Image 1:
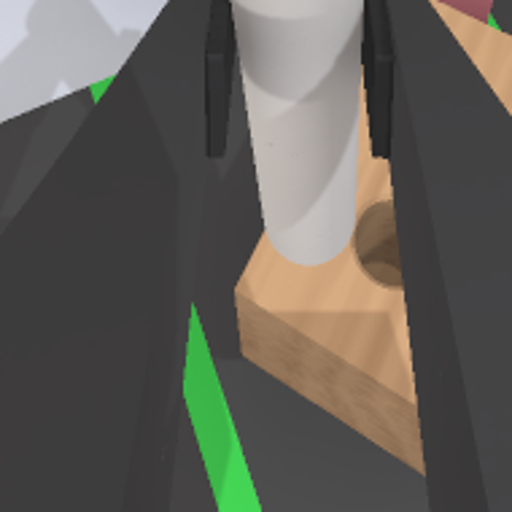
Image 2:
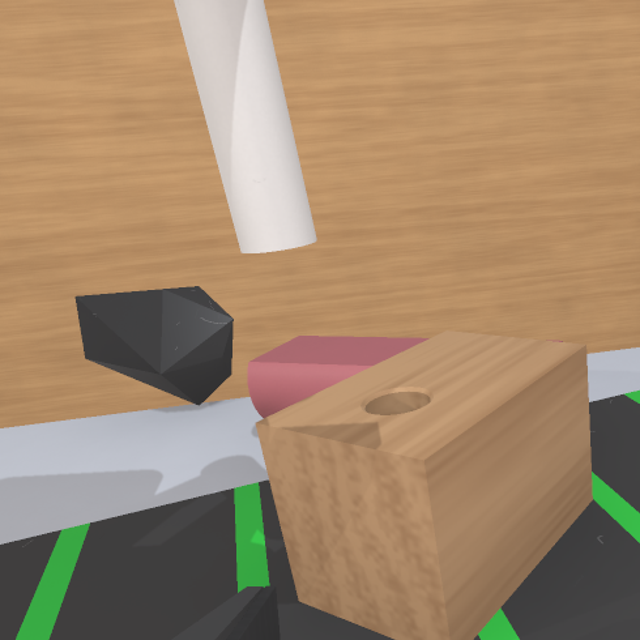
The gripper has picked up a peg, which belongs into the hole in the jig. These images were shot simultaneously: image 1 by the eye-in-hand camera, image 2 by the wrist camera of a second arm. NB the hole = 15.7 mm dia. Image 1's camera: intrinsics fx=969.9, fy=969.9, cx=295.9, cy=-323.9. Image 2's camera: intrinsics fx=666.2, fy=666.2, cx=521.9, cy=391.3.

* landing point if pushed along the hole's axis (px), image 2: (315, 417)
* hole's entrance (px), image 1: (393, 240)
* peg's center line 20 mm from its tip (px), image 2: (254, 144)
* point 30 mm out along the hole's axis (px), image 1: (406, 185)
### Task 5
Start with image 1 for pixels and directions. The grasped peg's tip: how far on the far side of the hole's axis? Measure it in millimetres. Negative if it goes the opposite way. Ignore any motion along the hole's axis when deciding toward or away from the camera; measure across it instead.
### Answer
-11.3
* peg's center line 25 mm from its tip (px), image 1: (306, 155)
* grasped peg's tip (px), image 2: (279, 245)
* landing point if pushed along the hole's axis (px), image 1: (305, 284)
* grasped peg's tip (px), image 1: (309, 213)
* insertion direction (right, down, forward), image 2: [0.07, 0.93, 0.37]
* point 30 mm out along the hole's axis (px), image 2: (378, 277)
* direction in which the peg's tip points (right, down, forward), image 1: [0.03, 0.73, 0.68]
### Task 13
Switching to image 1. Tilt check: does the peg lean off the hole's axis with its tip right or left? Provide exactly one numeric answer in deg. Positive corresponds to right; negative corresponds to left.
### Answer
2
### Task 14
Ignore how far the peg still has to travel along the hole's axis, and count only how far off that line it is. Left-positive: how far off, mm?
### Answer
15.7 mm
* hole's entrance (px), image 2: (397, 400)
